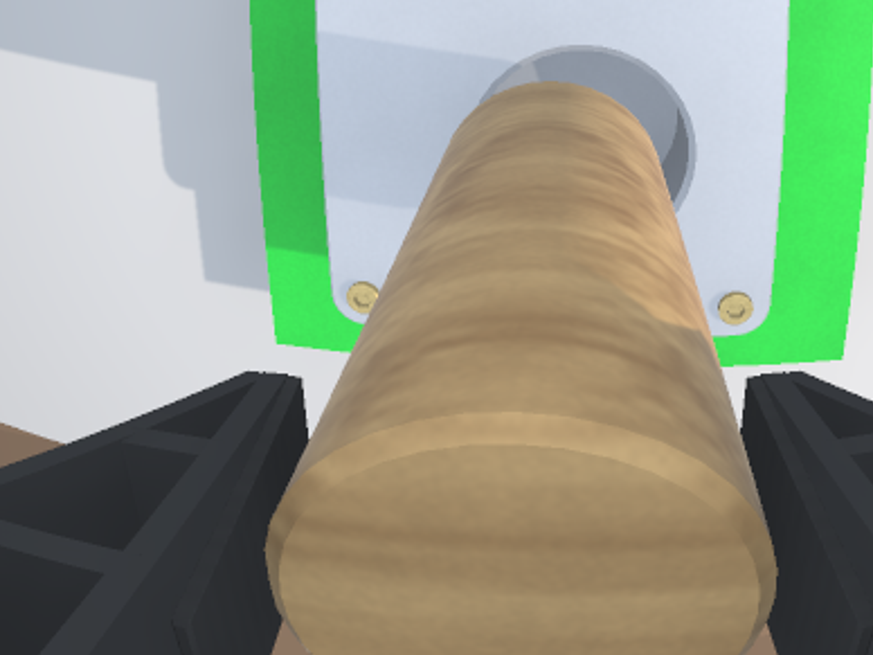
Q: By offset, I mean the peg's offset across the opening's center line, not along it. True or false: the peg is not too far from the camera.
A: False

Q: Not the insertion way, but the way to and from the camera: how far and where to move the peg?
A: 2 mm closer to the camera

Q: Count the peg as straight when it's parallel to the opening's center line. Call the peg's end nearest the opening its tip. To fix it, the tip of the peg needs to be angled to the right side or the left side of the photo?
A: It needs to be angled to the right side.

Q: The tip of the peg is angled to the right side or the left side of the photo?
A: It is angled to the left side.

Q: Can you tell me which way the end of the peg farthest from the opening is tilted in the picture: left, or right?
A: Right

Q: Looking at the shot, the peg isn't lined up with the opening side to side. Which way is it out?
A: Left

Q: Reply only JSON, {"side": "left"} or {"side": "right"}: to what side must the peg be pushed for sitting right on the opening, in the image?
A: {"side": "right"}
